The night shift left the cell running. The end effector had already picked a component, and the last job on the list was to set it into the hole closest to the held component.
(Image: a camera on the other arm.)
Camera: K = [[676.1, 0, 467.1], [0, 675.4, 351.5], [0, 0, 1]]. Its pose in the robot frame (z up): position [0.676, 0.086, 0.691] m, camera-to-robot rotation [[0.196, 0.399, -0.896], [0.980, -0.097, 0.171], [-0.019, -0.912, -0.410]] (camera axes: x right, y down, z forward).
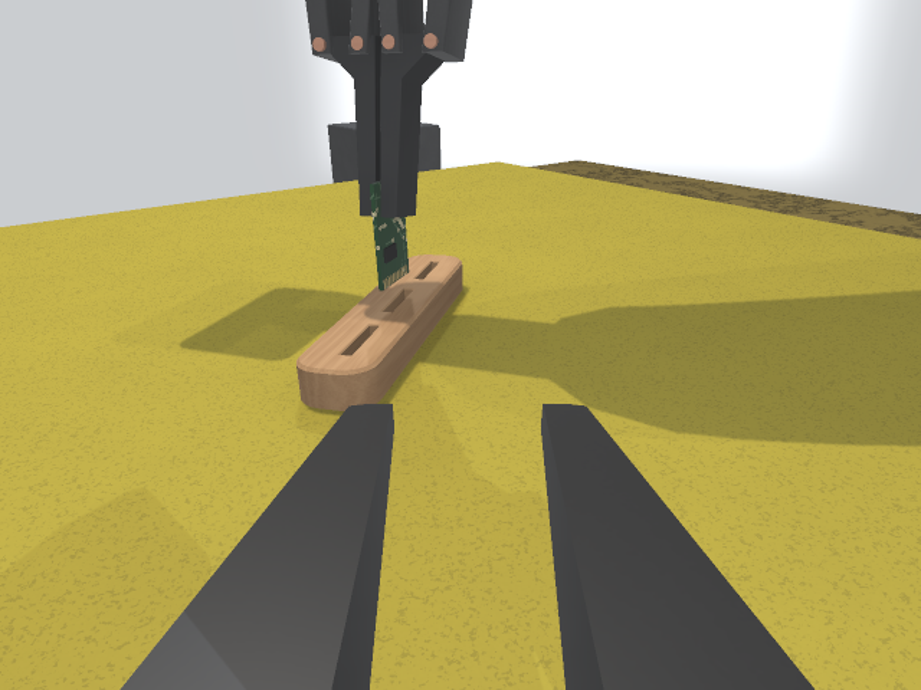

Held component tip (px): [394, 281]
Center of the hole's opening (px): [398, 299]
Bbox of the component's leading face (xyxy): [379, 272, 409, 291]
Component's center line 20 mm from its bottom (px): [390, 231]
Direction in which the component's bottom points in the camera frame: [0.03, 0.92, 0.40]
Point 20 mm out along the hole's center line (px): [395, 250]
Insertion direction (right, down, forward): [0.02, 0.91, 0.41]
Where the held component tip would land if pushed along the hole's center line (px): [396, 300]
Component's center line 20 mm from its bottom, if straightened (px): [391, 231]
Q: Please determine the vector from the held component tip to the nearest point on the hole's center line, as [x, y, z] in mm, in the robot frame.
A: [-0.7, 1.0, 0.0]
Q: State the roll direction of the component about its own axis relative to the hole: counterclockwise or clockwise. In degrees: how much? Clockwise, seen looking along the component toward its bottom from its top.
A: Clockwise, 5.7 deg
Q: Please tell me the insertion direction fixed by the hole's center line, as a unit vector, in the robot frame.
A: [0.00, 0.00, -1.00]
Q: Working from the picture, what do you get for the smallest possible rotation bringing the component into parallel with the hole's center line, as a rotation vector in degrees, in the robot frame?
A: [-1, 1, 0]
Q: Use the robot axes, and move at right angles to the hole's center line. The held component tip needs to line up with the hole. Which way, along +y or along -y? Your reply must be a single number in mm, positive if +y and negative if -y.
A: 1
